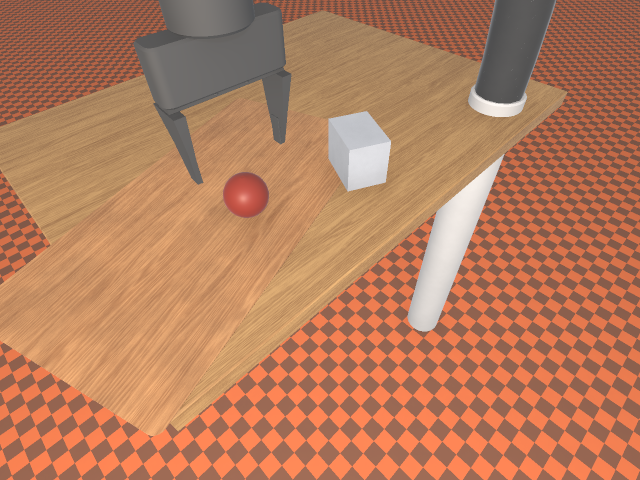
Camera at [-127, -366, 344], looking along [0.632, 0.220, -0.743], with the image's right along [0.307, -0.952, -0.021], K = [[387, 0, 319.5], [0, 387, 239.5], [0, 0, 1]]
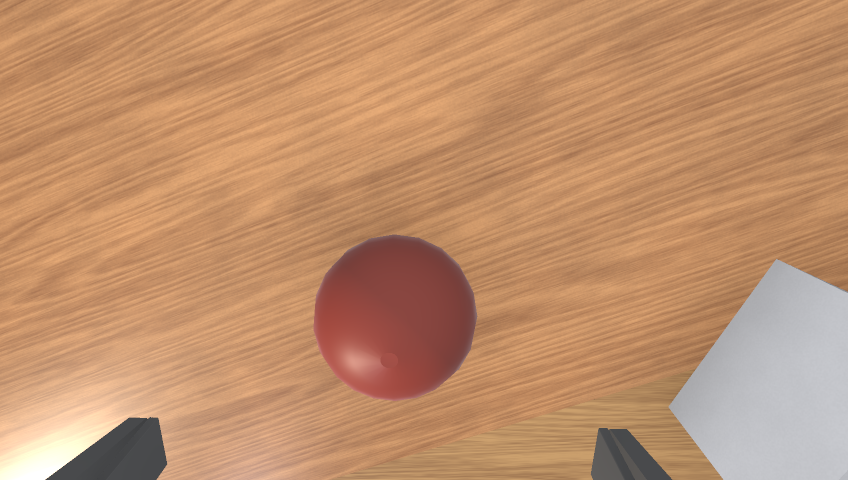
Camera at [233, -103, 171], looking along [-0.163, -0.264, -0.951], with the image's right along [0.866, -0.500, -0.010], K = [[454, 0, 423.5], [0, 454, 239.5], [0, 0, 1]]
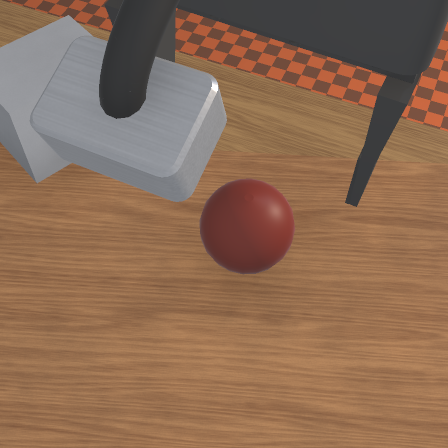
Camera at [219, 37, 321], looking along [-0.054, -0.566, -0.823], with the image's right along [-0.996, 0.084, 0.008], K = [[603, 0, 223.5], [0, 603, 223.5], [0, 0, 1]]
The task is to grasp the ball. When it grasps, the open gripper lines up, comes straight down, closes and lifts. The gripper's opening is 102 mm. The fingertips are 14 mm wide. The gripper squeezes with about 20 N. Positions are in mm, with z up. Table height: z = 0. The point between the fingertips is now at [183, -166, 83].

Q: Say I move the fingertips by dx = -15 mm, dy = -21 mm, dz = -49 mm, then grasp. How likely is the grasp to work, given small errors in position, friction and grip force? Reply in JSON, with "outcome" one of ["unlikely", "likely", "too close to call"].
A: {"outcome": "unlikely"}

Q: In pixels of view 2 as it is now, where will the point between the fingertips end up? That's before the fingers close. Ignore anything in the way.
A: [388, 403]

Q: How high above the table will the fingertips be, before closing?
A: 35 mm

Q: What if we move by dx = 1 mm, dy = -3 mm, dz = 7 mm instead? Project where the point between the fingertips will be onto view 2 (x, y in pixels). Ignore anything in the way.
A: [386, 475]

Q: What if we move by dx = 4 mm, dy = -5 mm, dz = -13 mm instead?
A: [407, 417]

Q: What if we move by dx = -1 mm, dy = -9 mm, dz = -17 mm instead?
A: [398, 424]

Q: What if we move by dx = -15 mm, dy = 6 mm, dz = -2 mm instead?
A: [314, 447]

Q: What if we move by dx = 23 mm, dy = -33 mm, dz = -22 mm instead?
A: [511, 439]
